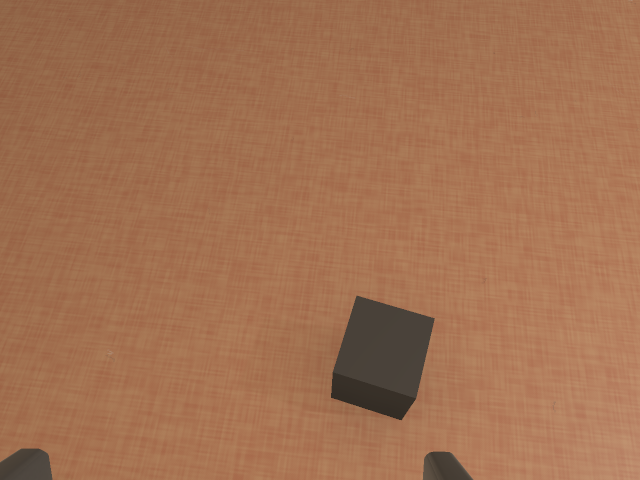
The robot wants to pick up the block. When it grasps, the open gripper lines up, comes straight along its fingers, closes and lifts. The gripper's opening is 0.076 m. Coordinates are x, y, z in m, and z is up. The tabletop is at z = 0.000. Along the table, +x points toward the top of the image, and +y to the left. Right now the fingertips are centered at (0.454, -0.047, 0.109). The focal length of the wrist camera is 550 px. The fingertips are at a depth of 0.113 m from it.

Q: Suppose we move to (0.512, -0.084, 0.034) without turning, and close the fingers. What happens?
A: It's held firmly, and lifts cleanly.

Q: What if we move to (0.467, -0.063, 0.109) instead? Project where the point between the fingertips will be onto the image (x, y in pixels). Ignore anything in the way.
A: (312, 407)

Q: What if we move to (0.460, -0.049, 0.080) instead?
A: (262, 461)

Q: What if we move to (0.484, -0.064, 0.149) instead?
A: (318, 256)
